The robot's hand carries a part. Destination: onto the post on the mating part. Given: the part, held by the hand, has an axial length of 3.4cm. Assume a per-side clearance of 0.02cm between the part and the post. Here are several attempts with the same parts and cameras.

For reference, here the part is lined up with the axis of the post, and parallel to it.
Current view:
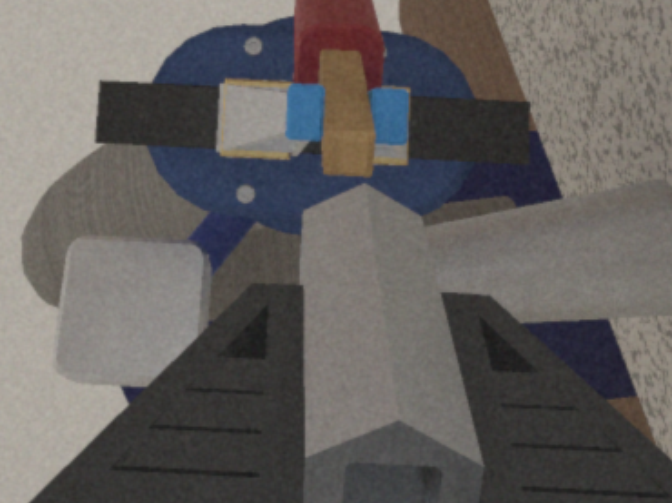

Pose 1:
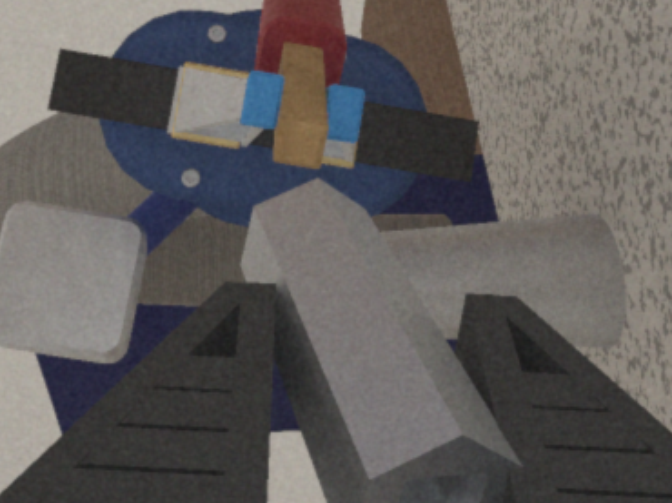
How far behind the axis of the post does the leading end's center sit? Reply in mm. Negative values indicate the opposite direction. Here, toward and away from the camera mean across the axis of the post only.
-1.2
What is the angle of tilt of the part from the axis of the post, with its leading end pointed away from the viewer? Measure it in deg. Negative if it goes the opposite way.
-5
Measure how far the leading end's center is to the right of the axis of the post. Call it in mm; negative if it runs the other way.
+0.2
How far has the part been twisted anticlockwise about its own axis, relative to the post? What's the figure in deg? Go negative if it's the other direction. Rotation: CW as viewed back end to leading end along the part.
-1
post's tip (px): (300, 147)

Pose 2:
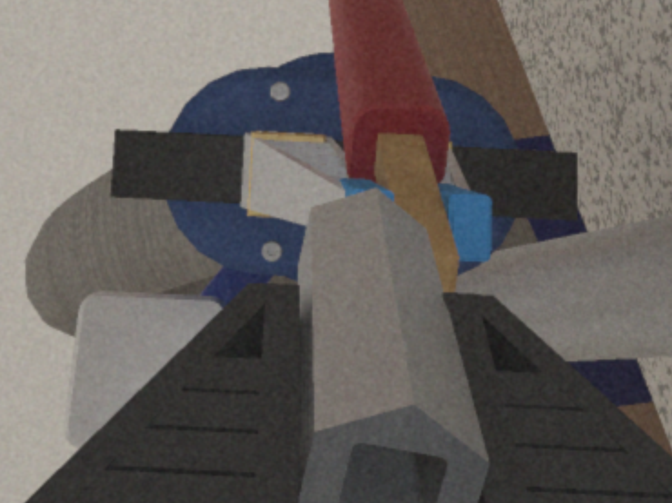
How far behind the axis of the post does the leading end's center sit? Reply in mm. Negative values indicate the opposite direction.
-5.9
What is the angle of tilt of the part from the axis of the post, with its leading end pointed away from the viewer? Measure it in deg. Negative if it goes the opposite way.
+3
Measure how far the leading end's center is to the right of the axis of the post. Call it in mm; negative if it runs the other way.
-6.4
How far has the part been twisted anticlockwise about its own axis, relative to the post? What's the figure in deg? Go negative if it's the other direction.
-8
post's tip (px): (428, 283)

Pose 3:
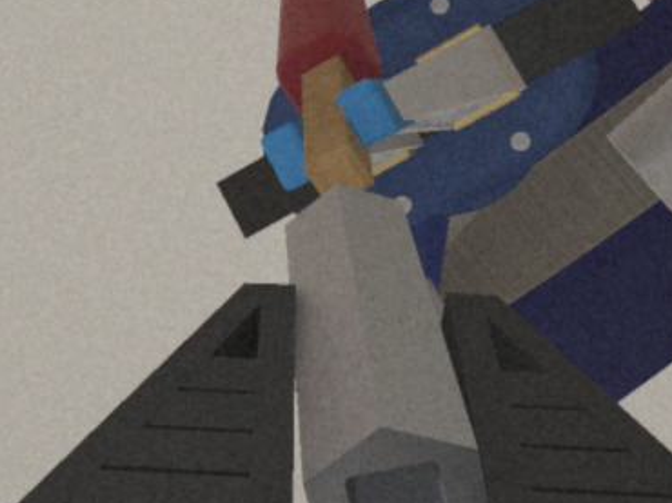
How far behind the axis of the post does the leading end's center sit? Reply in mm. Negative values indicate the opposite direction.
+1.1
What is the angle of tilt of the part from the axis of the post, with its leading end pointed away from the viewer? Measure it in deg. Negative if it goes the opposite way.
-1
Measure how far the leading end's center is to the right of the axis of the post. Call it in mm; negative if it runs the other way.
+0.5
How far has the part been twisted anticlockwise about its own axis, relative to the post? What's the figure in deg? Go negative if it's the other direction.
-20
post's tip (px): (339, 179)

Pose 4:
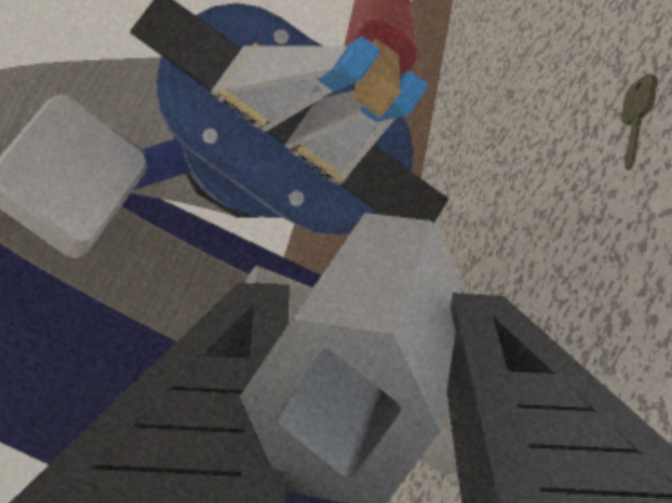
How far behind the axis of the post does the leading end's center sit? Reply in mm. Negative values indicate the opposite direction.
-0.3
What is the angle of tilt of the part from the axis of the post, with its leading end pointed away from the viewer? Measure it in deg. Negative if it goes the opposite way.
+9
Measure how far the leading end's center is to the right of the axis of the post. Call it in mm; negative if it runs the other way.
+2.9
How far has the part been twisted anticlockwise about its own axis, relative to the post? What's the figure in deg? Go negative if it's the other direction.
+3
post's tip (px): (376, 96)

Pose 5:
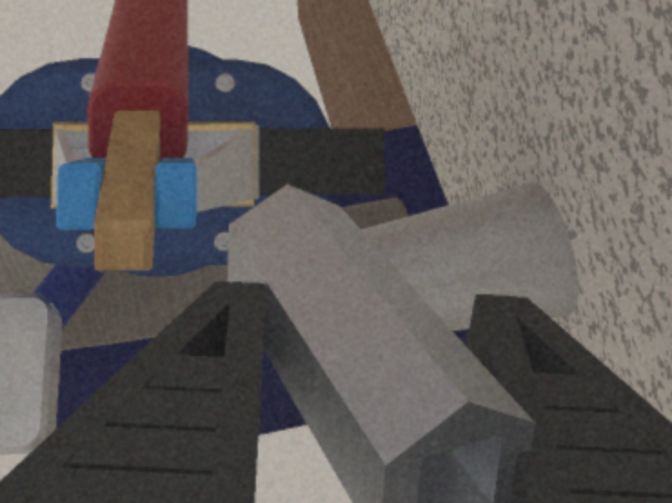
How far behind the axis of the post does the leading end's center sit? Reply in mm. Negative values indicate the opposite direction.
-3.3
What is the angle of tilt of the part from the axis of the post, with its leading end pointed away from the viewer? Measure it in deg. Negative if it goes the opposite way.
0
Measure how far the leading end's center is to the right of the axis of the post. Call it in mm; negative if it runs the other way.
+17.1
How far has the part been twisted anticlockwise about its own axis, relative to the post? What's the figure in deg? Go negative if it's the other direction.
0
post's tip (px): (122, 250)

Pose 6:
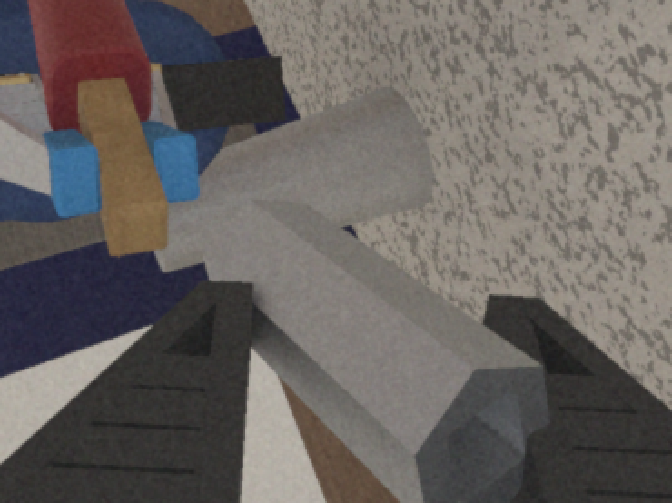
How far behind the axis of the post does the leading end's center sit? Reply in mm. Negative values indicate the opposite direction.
+3.3
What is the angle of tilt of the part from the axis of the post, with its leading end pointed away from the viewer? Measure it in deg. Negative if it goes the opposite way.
+6
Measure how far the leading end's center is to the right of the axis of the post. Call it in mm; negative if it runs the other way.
+10.9
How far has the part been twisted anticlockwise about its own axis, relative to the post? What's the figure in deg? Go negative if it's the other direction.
+12
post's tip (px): (140, 233)

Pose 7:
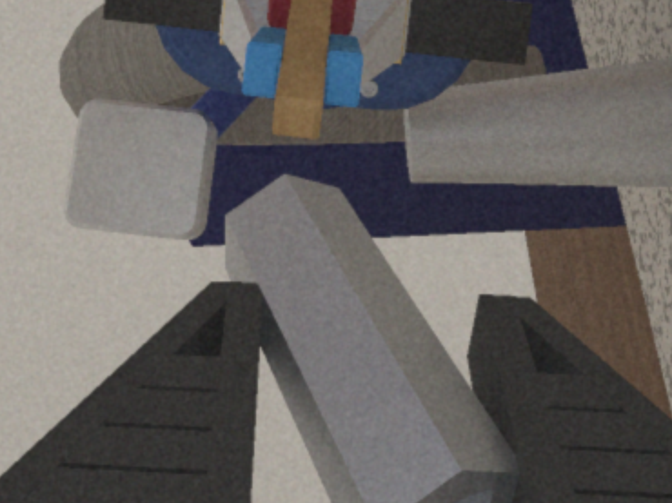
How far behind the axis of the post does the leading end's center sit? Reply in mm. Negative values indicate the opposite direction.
-5.8
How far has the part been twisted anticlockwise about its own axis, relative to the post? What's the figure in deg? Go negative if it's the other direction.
+2
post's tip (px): (296, 122)
